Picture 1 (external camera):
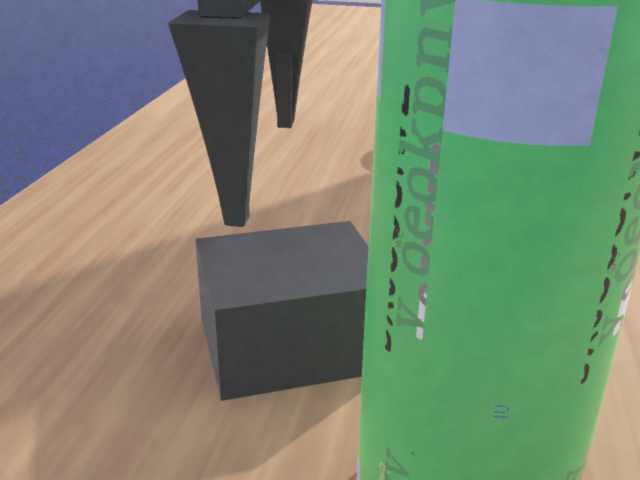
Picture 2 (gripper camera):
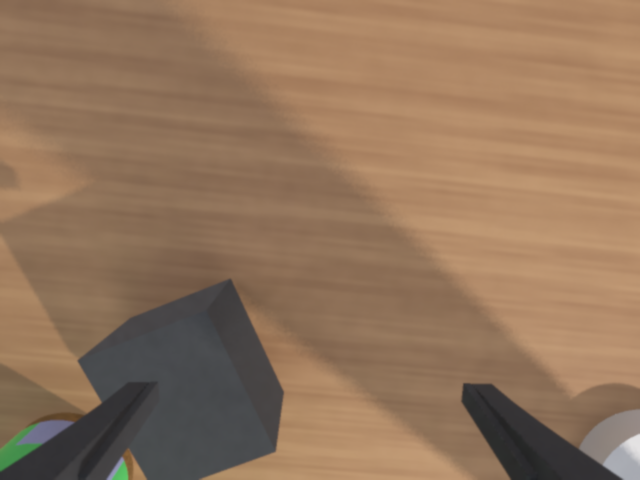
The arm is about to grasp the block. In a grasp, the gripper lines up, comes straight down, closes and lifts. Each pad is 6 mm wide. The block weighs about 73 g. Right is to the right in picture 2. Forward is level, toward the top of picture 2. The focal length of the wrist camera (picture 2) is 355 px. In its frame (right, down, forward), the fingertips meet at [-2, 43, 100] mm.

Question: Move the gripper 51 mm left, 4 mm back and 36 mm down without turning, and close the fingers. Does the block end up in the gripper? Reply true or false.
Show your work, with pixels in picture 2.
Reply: Open fingertips: [64, 342] and [289, 344]
Their height above the table: 11 mm
Way in: clear.
The fingers overlap it by 22 mm from their tips.
Width at the pads: 51 mm
Once gripped, the pads press on it about 25° from head-on.
Weight: about 73 g
Center of mass: [196, 378], 12 mm horizontally from the middle of where it's gripped
The pads can hold that.
Answer: true

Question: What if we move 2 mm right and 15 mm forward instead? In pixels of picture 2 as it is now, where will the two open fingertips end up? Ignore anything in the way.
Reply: [162, 340] and [473, 342]

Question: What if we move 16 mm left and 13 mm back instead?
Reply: [107, 432] and [403, 432]

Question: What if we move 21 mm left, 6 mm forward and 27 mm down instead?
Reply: [129, 328] and [371, 330]

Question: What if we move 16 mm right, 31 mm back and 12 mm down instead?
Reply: [231, 452] and [487, 452]

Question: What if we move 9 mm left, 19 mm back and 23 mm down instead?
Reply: [167, 398] and [406, 399]

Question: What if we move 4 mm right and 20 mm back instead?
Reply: [180, 452] and [470, 452]

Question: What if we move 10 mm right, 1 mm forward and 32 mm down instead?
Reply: [225, 335] and [454, 337]
